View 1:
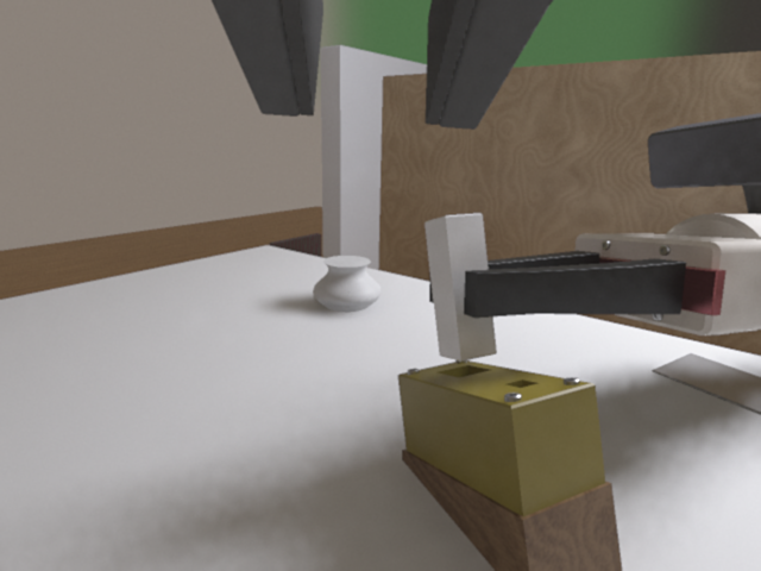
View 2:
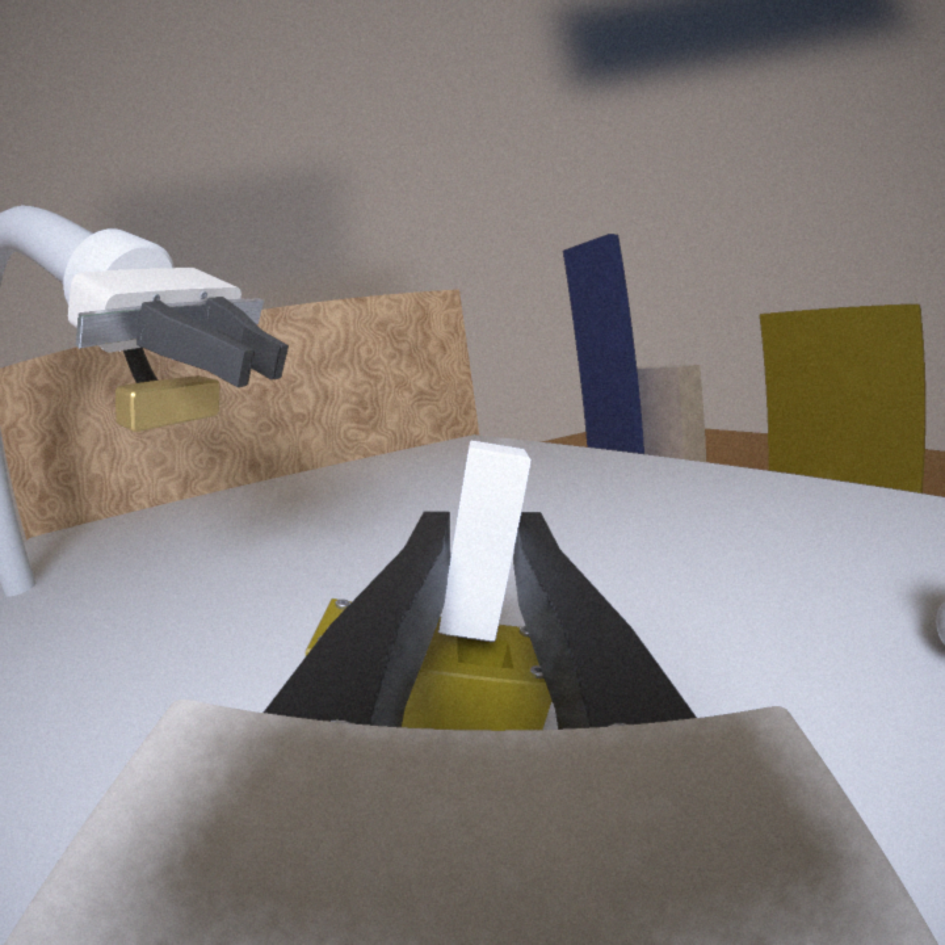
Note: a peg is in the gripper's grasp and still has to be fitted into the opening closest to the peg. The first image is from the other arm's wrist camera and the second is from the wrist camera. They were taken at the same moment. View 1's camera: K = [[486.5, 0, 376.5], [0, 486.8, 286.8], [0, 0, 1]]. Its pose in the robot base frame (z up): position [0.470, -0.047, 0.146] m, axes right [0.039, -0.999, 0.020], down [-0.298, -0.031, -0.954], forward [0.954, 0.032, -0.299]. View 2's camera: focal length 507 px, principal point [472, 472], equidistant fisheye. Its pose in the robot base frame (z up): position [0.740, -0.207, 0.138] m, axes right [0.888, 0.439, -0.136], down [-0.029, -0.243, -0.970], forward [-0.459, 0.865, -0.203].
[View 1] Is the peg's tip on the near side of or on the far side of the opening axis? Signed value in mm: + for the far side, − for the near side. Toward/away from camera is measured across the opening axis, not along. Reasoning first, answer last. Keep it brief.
View 1: leading end at [467, 355], opening at [463, 371]
View 2: leading end at [467, 625], opening at [484, 651]
Let g be the gap along the axis, d the offset away from view 1's camera, and s the offset to the right in view 1
s ≈ 2.5 mm
In view 1 it looks 6.4 mm out along the axis: 0.98 g + 0.21 d = 6.4
In view 2 it looks -7.4 mm across the axis (right is positive): 0.91 d - 0.42 s = -7.4
Solving: g = 8.0 mm, d = -7.0 mm
So: -7.0
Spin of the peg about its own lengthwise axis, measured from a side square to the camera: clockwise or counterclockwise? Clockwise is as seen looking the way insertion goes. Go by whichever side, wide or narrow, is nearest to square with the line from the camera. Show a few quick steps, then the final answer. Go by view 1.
Across its leading end, its midline runs from [451, 358] to [483, 352]
Square to the camera, that would run from [448, 357] to [487, 353]
So it's rolled about 32° counterclockwise
So: counterclockwise
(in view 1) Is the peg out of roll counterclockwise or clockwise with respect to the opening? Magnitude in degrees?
3° clockwise
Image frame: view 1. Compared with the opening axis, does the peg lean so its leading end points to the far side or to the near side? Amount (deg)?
1° to the far side
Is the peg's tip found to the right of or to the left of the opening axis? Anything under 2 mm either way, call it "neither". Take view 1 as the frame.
right
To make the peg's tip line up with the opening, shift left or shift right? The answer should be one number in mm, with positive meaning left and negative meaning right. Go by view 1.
2.5
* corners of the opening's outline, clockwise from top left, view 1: [435, 372], [468, 365], [493, 369], [458, 377]
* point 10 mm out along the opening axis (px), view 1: [461, 348]
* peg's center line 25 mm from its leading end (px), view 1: [461, 297]
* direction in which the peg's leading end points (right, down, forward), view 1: [0.11, 0.99, 0.03]
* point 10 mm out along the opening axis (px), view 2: [490, 625]
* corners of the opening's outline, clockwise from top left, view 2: [457, 634], [508, 640], [513, 668], [457, 662]
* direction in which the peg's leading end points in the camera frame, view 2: [-0.16, 0.97, 0.19]
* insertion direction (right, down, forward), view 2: [-0.17, 0.97, 0.19]
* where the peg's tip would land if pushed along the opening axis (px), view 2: [463, 645]
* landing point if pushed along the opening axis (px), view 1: [469, 374]
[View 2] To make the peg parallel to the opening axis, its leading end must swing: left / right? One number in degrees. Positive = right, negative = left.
-1
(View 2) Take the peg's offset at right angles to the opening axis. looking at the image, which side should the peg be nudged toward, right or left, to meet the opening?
right
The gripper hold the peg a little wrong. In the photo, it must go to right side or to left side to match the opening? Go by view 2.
Right side
